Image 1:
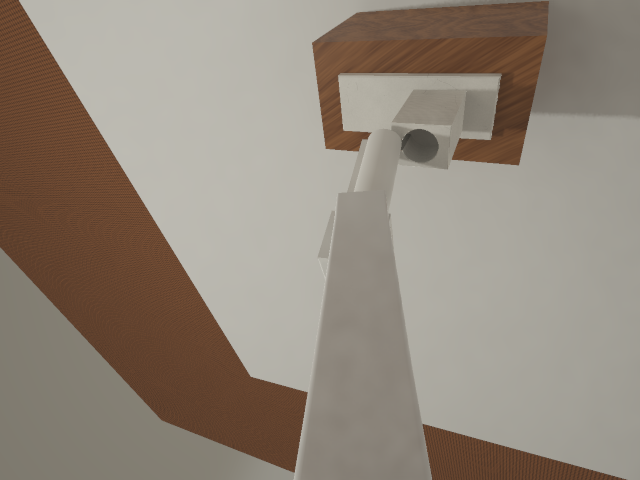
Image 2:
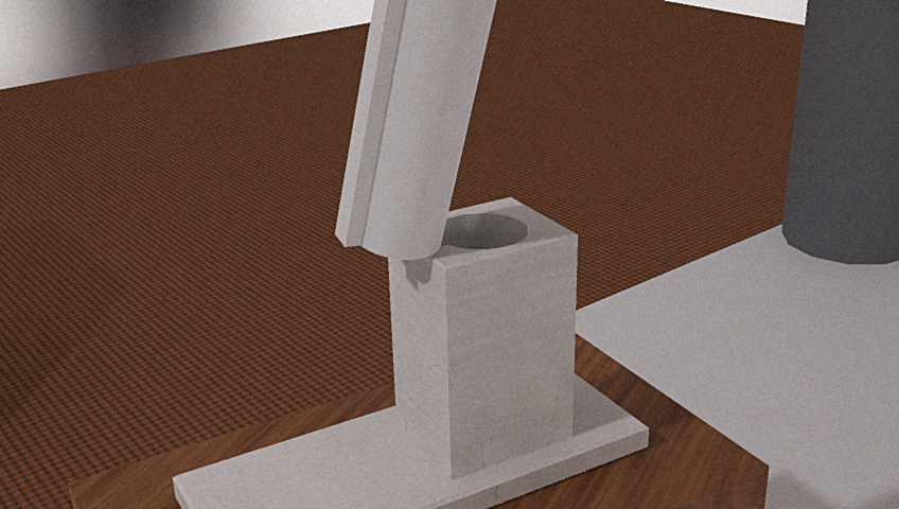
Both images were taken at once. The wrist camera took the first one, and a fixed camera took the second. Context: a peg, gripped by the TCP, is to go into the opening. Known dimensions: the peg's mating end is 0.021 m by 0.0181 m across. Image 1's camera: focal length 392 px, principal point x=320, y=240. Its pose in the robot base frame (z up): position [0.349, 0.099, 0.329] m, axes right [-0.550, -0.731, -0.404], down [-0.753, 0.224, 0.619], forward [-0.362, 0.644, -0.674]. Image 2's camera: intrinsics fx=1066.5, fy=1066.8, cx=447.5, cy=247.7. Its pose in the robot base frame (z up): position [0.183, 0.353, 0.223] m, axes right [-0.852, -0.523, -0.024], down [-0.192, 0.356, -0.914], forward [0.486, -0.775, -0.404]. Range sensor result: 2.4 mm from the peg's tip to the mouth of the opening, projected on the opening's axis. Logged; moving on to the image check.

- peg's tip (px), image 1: x=384, y=142
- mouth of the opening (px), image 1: x=419, y=146
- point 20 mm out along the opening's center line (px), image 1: x=410, y=165
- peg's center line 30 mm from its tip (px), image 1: x=375, y=181
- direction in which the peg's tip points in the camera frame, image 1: [0.24, -0.78, 0.57]
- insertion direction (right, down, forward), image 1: [0.40, -0.62, 0.67]
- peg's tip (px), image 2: x=395, y=234
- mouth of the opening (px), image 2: x=480, y=229
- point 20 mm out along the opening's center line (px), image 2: x=479, y=134
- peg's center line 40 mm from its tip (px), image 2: x=434, y=41
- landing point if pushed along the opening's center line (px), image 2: x=396, y=245
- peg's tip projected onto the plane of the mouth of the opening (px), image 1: x=385, y=140

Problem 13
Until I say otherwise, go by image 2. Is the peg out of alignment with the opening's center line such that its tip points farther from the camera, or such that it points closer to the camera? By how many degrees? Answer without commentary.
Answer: farther, 7.2°

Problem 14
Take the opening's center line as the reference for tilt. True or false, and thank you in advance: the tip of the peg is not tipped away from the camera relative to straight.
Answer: False

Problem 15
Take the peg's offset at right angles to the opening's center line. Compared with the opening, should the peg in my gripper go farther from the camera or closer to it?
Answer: It should go farther from the camera.

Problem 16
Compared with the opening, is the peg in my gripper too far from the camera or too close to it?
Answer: It's too close to the camera.

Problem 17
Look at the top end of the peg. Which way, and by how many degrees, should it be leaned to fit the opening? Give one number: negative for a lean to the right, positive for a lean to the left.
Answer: +12.5°

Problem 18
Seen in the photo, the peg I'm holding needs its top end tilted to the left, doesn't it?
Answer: Yes
